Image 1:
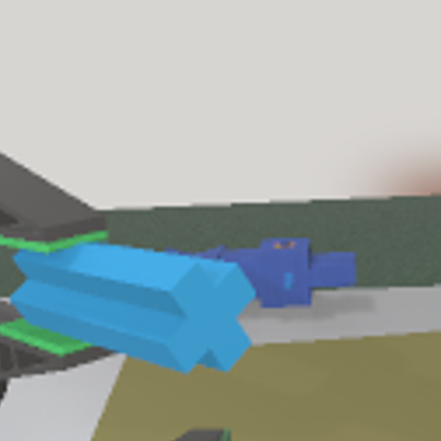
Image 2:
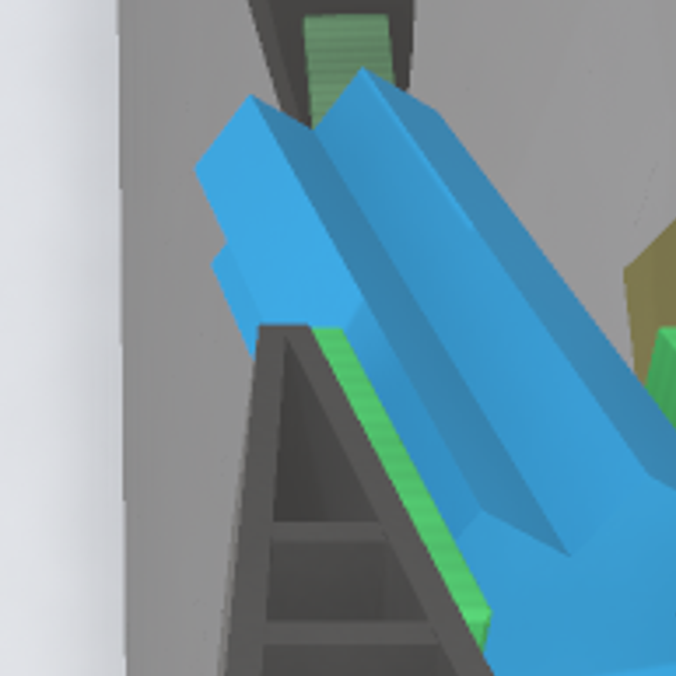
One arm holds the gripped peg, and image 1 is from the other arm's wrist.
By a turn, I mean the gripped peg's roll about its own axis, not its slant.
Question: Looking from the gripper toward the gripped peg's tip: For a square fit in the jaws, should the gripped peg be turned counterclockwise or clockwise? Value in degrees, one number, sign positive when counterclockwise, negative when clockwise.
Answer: 30
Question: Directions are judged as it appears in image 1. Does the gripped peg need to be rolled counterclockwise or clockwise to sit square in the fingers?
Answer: clockwise
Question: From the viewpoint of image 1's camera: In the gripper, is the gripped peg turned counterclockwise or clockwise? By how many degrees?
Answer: 30° counterclockwise
